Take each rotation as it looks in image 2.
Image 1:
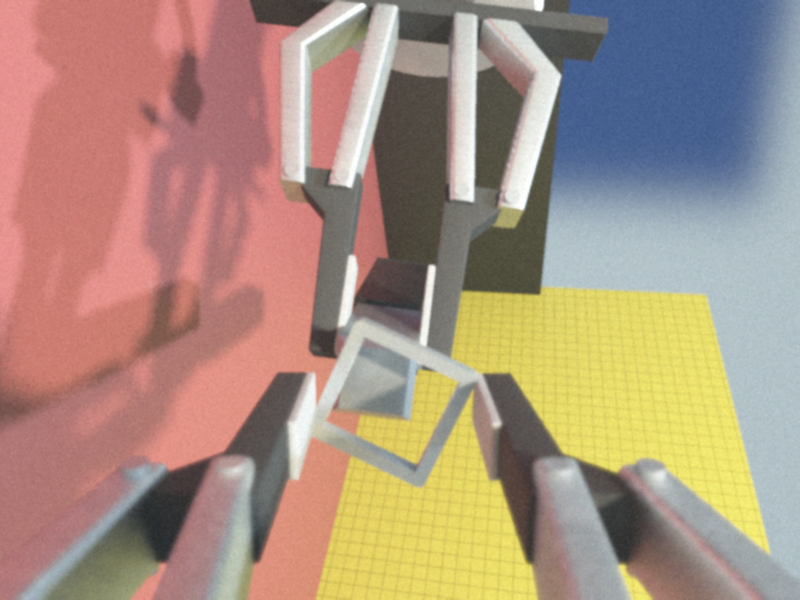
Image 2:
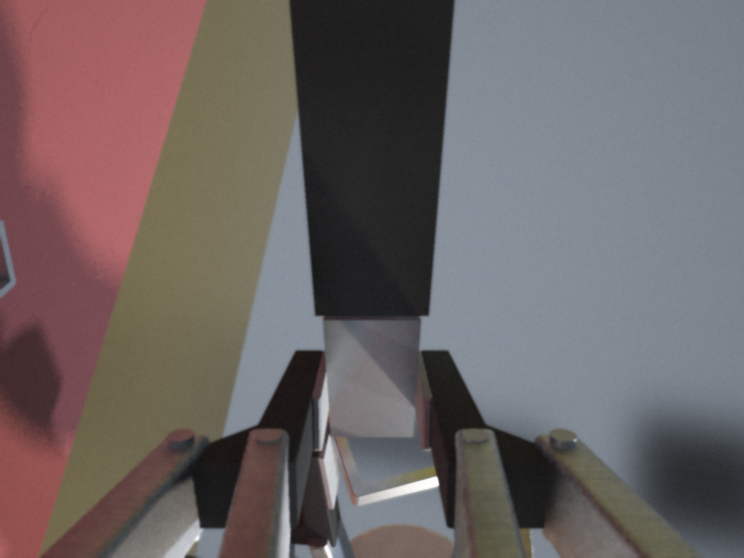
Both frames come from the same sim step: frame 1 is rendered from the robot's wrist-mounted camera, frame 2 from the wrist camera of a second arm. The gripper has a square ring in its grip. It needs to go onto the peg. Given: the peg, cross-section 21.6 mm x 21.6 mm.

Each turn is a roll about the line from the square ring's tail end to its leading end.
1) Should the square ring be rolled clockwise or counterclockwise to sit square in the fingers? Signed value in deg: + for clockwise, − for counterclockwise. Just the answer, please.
24
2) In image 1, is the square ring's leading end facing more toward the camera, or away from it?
away
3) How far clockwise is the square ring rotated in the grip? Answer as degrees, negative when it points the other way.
-24
